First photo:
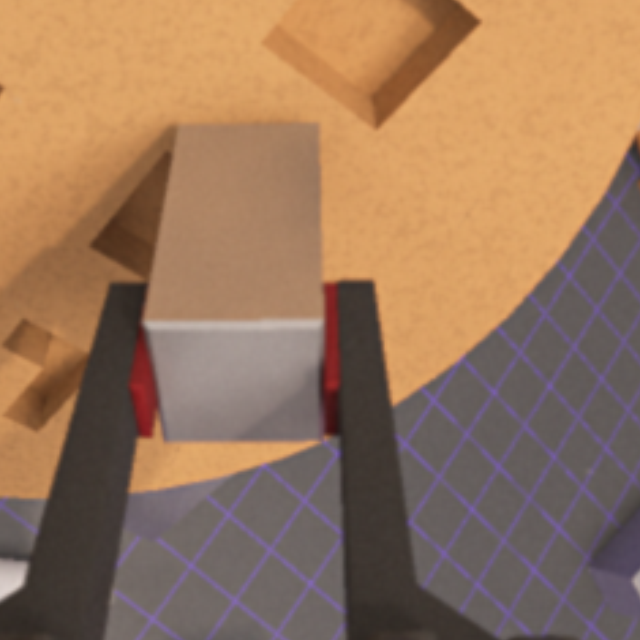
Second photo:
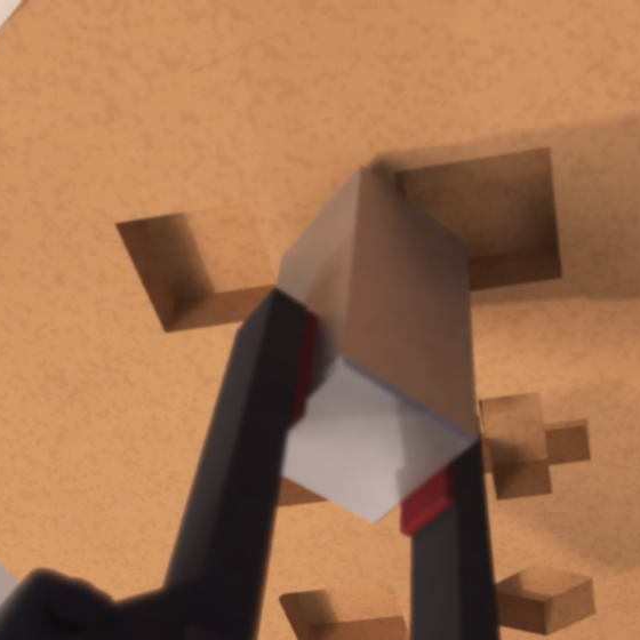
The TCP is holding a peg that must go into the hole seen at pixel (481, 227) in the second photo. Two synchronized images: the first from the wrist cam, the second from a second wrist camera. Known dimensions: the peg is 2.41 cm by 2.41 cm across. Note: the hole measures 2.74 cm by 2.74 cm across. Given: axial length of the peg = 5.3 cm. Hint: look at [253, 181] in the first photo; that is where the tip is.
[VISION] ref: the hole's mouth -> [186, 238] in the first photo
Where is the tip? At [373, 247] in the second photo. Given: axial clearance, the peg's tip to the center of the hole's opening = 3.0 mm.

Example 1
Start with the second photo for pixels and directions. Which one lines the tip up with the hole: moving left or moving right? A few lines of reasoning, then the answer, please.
Tip at [373, 247], hole at [481, 227]
Gap along the axis ≈ 3.0 mm
Pushed straight in, it lands at [374, 238]
Its miss has a component of 107.2 px left
Scale that way ≈ 5.43 px/mm
Offset = 107.2 / 5.43 = 19.7 mm
=> right
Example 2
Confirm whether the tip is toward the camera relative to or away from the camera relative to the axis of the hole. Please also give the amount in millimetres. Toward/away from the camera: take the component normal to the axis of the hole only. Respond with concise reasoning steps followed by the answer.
The second photo: tip at [373, 247], hole at [481, 227]
The first photo: tip at [253, 181], hole at [186, 238]
Let g be the gap along the axis, d the offset away from the second photo's camera, and s the offset to the right in the second photo
s ≈ -19.7 mm
In the second photo it looks 1.7 mm out along the axis: 0.53 g + 0.85 d + 0.09 s = 1.7
In the first photo it looks -11.9 mm out along the axis: 0.6 g - 0.49 d + 0.64 s = -11.9
Solving: g = 3.0 mm, d = 2.2 mm
=> 2.2 mm away
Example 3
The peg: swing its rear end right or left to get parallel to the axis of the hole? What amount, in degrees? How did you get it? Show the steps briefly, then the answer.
Tip at [373, 247]
50 mm back along its center line: [360, 437]
If it were straight, that would be at [360, 437]
The difference has a component of 0.0 px right
At about 6.9 px/mm, that's 0.0 / 6.9 = 0.0 mm
Its rear end leans asin(0.0 / 50) = 0° that way
=> 0 degrees
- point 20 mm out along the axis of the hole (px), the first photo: [176, 305]
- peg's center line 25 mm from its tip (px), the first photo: [247, 267]
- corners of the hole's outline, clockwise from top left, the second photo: [393, 172], [549, 146], [562, 278], [421, 299]
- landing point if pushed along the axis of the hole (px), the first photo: [253, 172]
